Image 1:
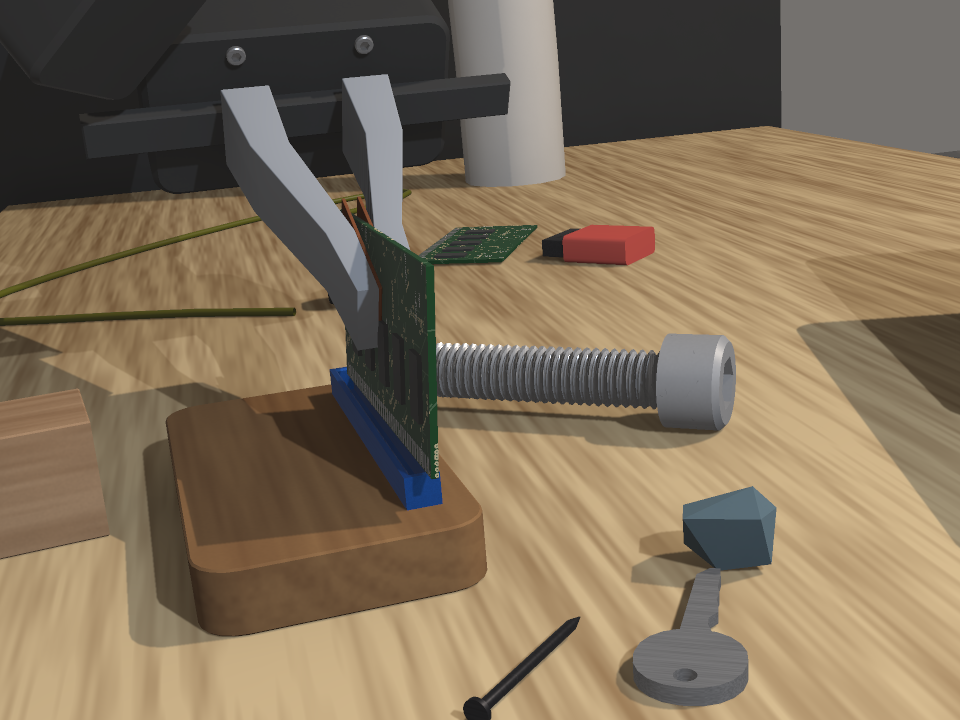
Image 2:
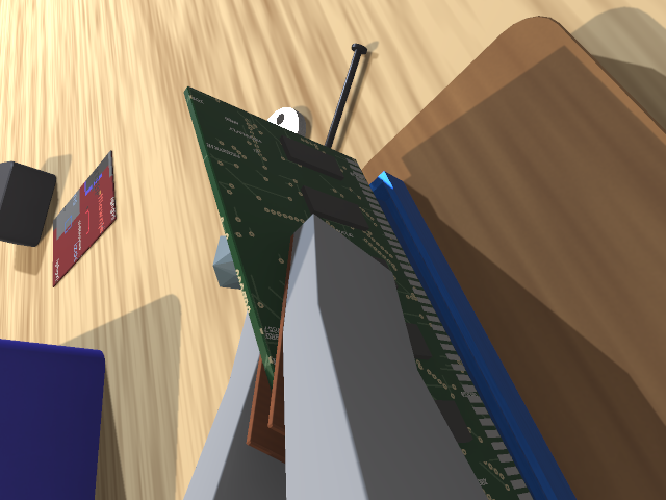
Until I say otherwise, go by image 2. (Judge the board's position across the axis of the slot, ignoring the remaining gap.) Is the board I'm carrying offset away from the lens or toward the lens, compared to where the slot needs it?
It's offset away from the lens.

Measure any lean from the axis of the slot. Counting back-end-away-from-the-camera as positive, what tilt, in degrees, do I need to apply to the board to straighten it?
-3 degrees

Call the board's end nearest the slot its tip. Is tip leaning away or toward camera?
toward

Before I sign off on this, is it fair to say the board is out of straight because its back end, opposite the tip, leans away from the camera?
Yes

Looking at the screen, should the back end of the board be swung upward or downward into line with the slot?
upward

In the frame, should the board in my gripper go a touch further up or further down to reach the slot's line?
down

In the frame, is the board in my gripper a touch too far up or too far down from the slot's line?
up
